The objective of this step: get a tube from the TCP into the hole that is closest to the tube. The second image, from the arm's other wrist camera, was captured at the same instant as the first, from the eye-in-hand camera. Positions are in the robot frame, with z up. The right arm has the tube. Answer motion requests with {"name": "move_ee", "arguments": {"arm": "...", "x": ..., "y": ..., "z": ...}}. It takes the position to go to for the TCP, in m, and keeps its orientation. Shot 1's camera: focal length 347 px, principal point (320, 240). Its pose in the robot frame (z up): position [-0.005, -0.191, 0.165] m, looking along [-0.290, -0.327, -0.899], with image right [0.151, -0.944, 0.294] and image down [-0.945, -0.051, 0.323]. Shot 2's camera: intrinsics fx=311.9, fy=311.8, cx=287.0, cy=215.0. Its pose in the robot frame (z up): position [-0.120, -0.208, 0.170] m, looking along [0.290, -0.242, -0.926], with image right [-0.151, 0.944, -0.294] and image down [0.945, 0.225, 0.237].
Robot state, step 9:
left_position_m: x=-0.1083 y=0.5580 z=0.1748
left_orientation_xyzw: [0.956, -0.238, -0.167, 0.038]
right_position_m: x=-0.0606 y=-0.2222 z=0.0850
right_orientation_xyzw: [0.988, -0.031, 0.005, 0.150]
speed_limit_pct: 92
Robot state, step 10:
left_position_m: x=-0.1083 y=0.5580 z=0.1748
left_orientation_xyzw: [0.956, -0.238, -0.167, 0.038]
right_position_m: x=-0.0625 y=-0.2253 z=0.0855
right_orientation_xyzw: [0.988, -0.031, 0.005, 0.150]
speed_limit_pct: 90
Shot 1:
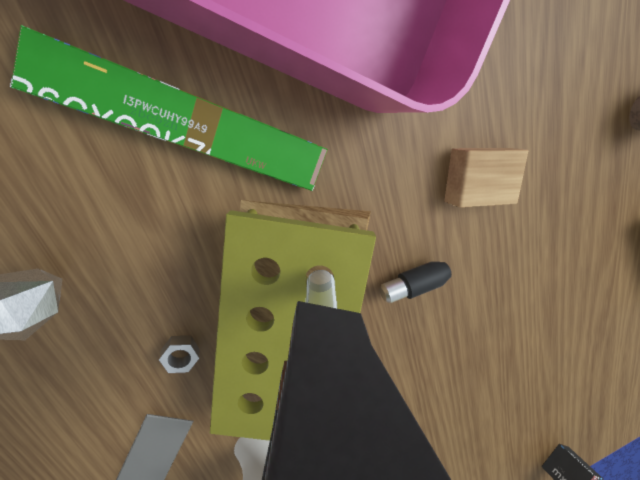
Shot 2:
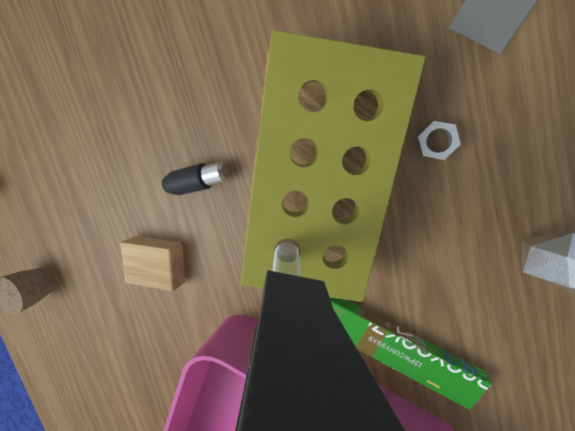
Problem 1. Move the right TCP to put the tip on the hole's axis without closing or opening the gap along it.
{"name": "move_ee", "arguments": {"arm": "right", "x": -0.0625, "y": -0.2249, "z": 0.0854}}
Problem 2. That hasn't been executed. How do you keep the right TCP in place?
{"name": "move_ee", "arguments": {"arm": "right", "x": -0.0625, "y": -0.2253, "z": 0.0855}}
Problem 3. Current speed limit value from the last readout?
90%
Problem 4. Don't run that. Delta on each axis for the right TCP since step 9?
x=-0.0019 y=-0.0031 z=0.0005
